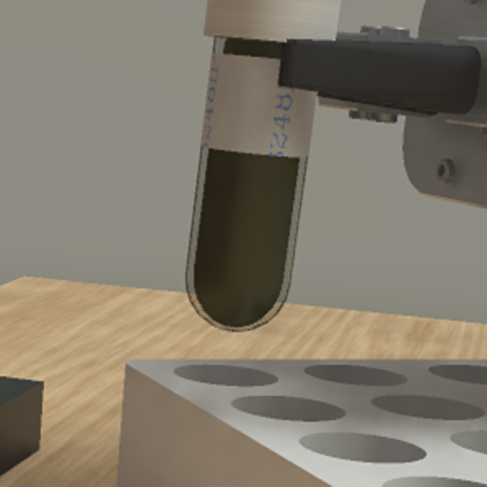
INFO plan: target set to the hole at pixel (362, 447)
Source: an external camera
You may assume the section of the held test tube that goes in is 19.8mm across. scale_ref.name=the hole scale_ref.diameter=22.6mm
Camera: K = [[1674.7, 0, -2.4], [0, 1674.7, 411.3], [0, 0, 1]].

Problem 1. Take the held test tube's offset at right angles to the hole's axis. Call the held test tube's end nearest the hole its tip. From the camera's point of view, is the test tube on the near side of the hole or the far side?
The far side.
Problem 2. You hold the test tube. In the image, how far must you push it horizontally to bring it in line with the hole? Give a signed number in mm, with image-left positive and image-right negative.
-25.8 mm
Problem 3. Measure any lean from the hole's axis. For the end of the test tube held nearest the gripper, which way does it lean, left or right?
right
